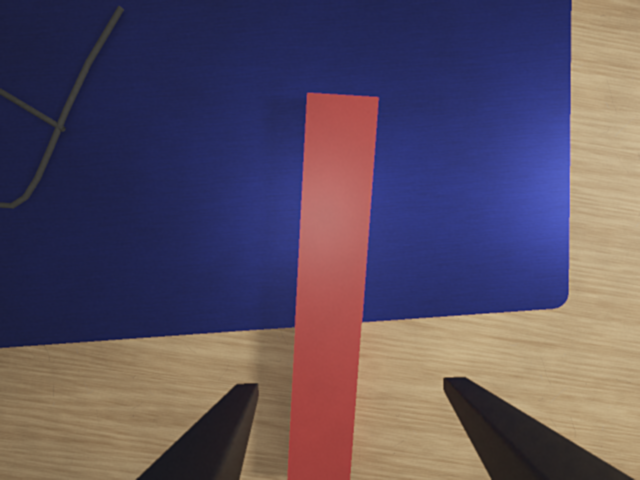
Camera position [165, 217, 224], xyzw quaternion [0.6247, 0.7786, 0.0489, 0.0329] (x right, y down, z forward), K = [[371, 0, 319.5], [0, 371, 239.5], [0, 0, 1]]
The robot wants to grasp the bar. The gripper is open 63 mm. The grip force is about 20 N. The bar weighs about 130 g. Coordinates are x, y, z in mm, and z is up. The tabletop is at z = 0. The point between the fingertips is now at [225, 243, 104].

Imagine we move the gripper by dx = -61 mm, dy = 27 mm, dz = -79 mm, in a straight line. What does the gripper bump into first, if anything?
Nothing
